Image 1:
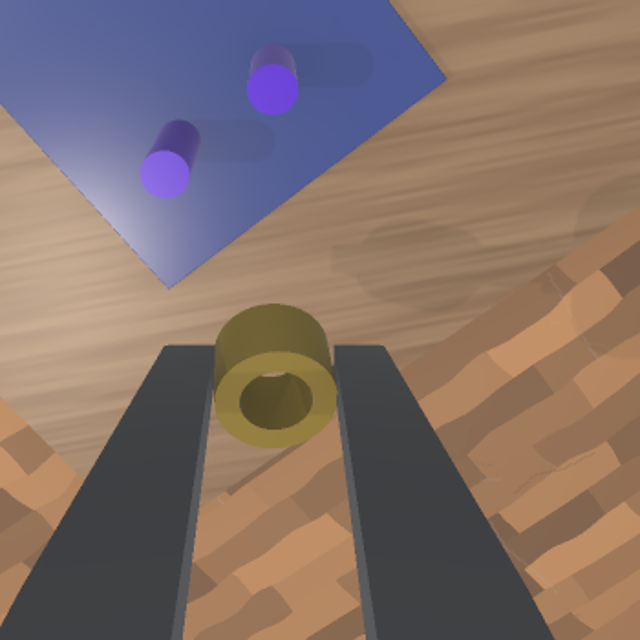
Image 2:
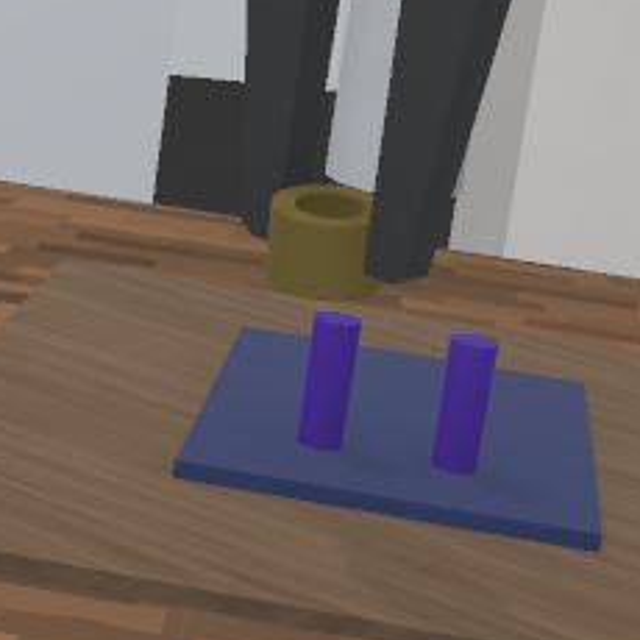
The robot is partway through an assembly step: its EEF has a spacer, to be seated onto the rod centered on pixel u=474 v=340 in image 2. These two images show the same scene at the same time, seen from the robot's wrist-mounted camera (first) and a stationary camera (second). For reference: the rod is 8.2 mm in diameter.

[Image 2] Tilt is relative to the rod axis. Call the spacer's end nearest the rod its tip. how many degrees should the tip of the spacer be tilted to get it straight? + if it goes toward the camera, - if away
+10°

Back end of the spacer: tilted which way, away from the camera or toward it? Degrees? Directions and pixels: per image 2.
Toward the camera, 10°

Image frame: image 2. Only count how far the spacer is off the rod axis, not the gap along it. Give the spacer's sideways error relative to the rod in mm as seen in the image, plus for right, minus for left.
-25 mm

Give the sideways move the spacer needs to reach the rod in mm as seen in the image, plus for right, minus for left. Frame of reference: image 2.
+25 mm

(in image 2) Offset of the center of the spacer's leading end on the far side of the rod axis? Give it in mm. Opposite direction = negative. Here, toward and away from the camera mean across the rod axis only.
-30

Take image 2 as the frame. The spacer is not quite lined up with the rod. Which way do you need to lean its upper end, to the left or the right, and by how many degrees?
To the right, 3°

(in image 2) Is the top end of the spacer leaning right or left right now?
Left
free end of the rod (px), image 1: (272, 89)
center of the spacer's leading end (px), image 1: (271, 349)
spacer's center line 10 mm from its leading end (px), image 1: (275, 392)
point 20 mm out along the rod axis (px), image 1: (272, 118)
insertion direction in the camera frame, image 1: [0.00, -0.28, 0.96]
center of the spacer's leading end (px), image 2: (324, 278)
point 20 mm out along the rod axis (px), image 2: (494, 223)
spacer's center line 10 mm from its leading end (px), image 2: (329, 217)
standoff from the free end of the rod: 13 mm
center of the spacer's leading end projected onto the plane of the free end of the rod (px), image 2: (311, 362)
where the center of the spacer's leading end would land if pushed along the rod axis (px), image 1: (271, 311)

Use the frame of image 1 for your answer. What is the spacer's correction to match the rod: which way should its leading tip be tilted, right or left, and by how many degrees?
Right, 4 degrees

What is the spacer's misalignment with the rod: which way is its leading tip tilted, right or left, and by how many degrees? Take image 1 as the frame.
Left, 4 degrees

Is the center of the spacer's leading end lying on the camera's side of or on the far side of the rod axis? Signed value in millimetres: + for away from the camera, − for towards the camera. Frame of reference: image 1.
39

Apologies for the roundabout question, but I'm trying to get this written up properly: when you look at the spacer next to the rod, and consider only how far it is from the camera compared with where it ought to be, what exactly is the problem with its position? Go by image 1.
It's too far from the camera
